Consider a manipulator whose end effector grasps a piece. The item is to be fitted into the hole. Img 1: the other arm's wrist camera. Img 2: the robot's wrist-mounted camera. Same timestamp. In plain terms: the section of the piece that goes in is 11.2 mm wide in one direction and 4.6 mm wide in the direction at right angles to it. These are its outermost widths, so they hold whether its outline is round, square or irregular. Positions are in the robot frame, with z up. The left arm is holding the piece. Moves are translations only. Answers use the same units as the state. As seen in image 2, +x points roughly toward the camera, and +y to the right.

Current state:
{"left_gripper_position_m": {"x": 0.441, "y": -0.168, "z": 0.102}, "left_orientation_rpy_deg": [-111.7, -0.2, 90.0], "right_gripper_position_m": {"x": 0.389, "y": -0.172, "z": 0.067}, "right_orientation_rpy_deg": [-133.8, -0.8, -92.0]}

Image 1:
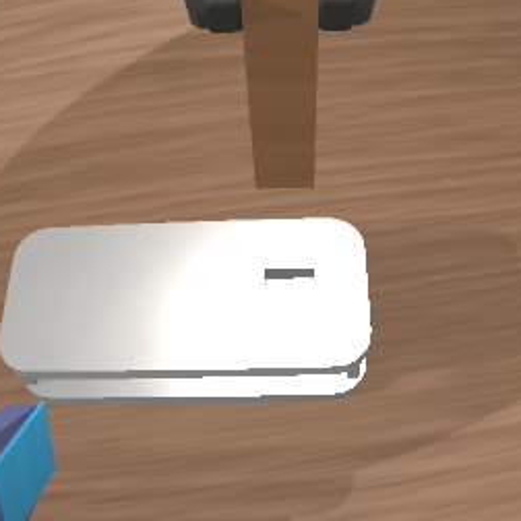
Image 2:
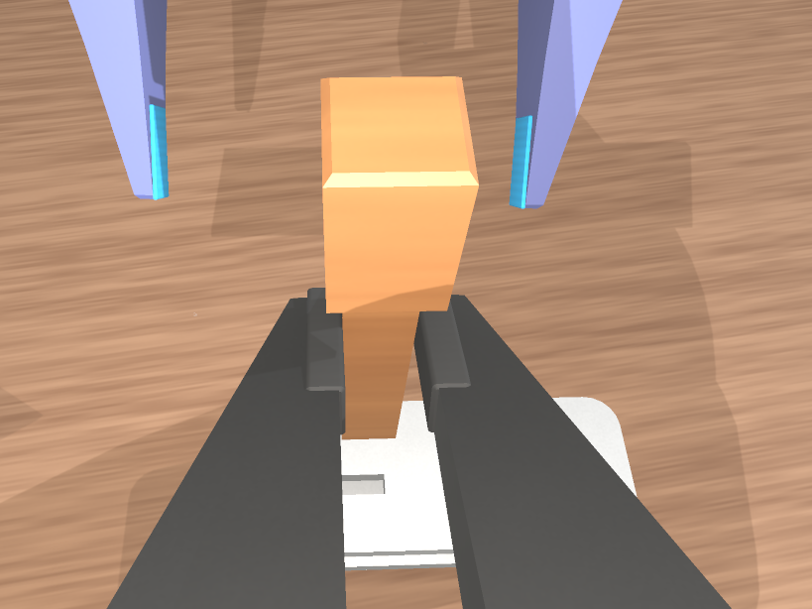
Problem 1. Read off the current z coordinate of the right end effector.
0.067
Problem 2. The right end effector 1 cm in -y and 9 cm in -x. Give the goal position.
{"x": 0.299, "y": -0.182, "z": 0.067}
